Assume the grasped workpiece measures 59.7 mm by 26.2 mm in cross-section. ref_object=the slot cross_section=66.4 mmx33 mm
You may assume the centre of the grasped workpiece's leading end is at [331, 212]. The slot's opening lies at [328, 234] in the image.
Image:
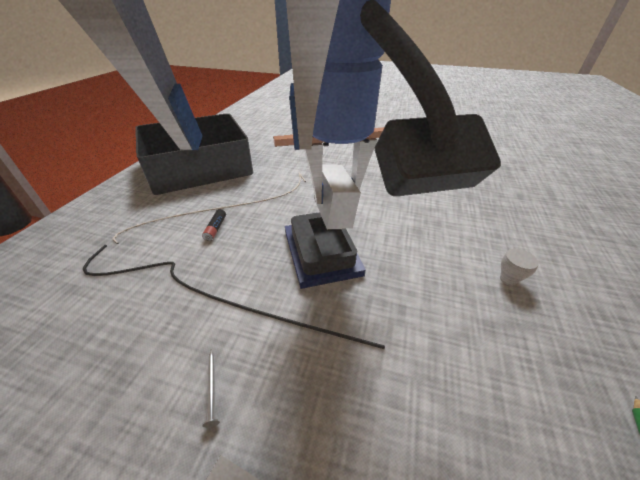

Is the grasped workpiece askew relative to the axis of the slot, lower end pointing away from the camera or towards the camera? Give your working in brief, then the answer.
If it were straight, the grasped workpiece would be seen about 54° from end-on
It's seen about 59° from end-on
Its back end leans 59 - 54 = 5° away from the camera, so its lower end points towards the camera
Answer: towards
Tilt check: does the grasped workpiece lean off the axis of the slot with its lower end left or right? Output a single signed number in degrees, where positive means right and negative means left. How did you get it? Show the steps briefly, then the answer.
Lower end at [331, 212]
30 mm back along its center line: [336, 186]
If it were straight, that would be at [333, 187]
The difference has a component of 3.3 px right
At about 1.02 px/mm, that's 3.3 / 1.02 = 3.2 mm
Its back end leans asin(3.2 / 30) = 6° that way, so its lower end points left
Answer: -6
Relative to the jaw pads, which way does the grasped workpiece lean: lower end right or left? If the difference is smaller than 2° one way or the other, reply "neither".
left
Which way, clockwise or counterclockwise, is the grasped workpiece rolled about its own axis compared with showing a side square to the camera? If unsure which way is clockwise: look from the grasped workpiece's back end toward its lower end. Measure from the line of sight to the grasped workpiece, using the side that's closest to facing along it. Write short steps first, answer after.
Across its lower end, its midline runs from [320, 213] to [343, 212]
Square to the camera, that would run from [320, 210] to [343, 214]
So it's rolled about 20° counterclockwise
Answer: counterclockwise
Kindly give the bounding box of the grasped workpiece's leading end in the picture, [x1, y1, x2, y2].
[314, 198, 351, 229]
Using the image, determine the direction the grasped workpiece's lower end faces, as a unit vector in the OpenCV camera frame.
[-0.12, 0.79, 0.60]
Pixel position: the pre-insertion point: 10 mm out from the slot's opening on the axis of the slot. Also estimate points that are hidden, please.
[329, 227]
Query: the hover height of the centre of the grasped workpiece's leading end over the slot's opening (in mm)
33.9 mm
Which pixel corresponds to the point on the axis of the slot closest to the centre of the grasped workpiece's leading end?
[329, 209]
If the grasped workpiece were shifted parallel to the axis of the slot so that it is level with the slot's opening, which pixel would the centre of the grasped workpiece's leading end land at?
[330, 237]
